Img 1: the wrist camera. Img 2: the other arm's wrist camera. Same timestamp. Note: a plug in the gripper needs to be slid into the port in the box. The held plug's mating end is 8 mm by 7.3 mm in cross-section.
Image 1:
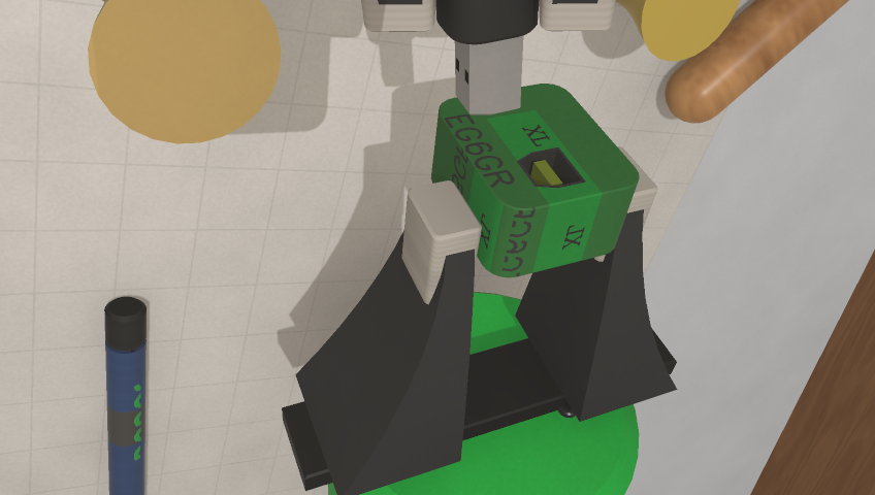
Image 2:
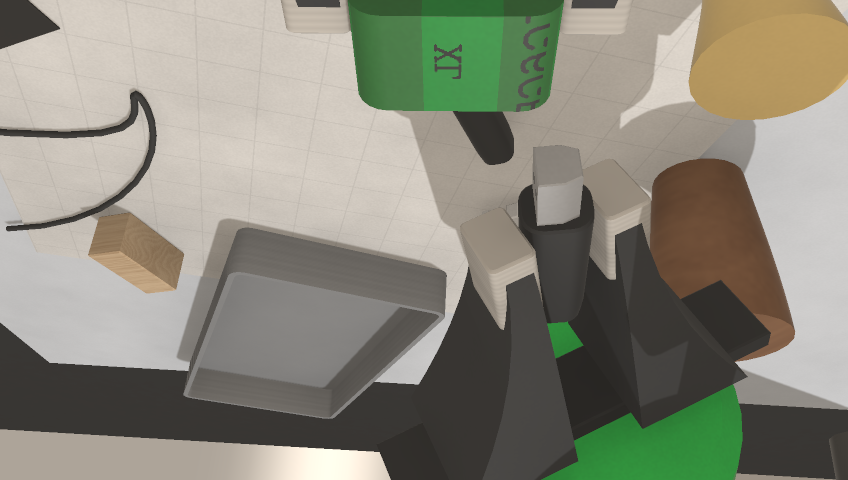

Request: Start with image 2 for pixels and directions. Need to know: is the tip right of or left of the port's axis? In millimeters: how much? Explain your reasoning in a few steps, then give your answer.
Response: Tip at x=558, y=164, port at x=465, y=72
Gap along the axis ≈ 17.6 mm
Pushed straight in, it lands at x=573, y=80
Its miss has a component of 108.1 px right
Scale that way ≈ 7.07 px/mm
Offset = 108.1 / 7.07 = 15.3 mm
=> right, 15.3 mm
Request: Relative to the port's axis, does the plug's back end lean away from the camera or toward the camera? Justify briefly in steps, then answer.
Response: Tip at x=558, y=164
30 mm back along its center line: x=553, y=256
If it were straight, that would be at x=539, y=269
The difference has a component of 13.6 px away from the camera
At about 4.27 px/mm, that's 13.6 / 4.27 = 3.2 mm
Its back end leans asin(3.2 / 30) = 6° that way, so its tip points toward the camera
=> away
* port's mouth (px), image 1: x=549, y=168
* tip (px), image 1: x=485, y=100
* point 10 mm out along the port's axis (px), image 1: x=561, y=120
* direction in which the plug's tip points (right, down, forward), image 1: [0.03, 0.74, 0.67]
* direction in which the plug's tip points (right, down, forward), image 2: [-0.12, -0.51, -0.85]
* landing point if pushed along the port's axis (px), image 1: x=471, y=191
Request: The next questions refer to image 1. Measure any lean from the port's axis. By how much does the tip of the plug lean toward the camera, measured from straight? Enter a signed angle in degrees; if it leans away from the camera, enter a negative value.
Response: 2°
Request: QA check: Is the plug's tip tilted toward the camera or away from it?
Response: The tip is tilted 2° toward the camera.
